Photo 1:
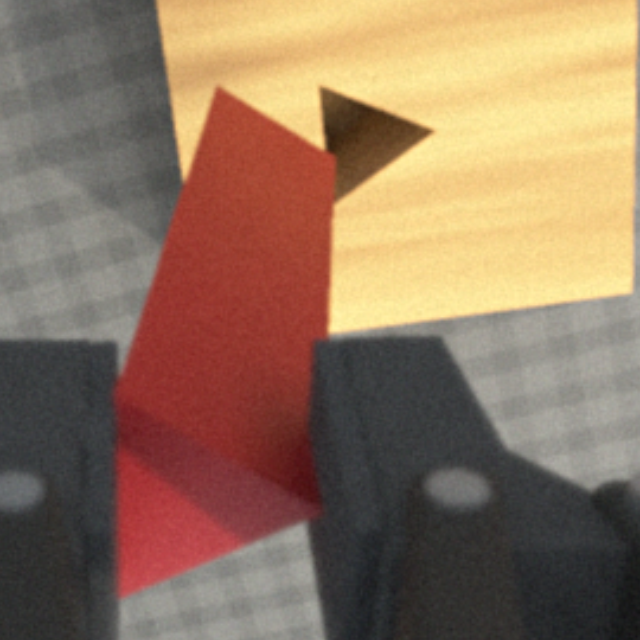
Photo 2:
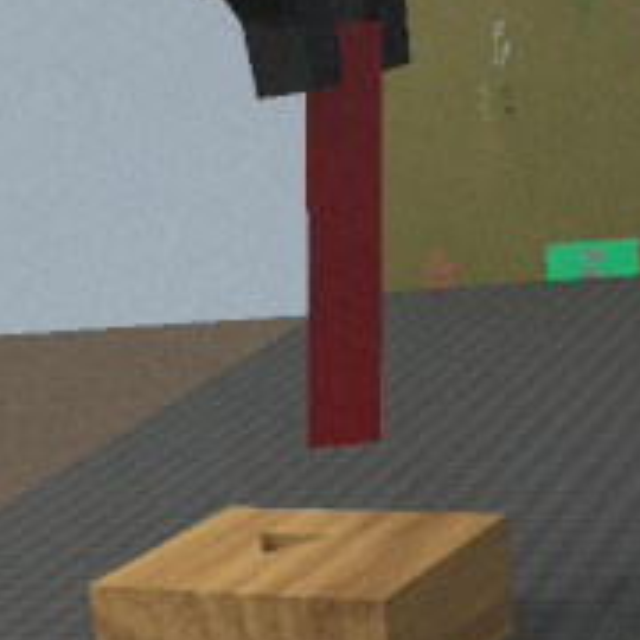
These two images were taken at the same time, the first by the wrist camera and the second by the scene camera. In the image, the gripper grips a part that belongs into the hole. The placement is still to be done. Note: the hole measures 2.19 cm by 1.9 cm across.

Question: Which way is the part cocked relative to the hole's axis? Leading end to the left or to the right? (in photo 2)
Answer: Left
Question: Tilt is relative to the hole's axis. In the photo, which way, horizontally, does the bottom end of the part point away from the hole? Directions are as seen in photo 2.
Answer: Left
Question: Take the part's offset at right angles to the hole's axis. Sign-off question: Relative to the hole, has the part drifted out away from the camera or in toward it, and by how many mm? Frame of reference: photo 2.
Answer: Out away from the camera, 12 mm
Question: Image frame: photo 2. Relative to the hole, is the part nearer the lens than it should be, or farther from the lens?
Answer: Farther
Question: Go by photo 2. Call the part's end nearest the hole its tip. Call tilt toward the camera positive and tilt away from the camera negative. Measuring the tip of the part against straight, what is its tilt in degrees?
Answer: +4°
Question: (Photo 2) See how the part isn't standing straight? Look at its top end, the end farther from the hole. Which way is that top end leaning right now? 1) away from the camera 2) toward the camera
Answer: 1
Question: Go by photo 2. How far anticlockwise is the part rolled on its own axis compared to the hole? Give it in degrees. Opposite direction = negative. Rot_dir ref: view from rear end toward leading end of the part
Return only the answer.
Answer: -9
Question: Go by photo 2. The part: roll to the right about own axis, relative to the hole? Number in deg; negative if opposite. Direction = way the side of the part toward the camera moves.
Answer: -9
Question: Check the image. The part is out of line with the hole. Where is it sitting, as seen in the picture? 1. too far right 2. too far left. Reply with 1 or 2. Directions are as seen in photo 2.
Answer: 1
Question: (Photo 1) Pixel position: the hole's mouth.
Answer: x=361, y=142
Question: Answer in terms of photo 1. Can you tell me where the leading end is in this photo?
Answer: x=255, y=154
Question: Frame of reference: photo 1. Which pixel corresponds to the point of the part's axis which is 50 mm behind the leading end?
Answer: x=231, y=271
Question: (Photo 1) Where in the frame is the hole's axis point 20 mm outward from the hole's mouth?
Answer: x=375, y=182
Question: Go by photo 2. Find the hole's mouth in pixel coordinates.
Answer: x=284, y=540
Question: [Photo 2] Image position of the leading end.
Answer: x=335, y=441
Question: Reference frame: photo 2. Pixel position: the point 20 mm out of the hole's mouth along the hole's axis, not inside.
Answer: x=277, y=469
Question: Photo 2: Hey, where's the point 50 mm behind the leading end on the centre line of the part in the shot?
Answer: x=334, y=253
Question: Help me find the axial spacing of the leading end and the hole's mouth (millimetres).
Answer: 23 mm
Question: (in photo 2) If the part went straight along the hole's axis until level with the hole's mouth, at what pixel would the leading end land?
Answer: x=342, y=522
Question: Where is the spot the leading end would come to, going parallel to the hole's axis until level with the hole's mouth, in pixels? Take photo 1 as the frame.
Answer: x=249, y=110
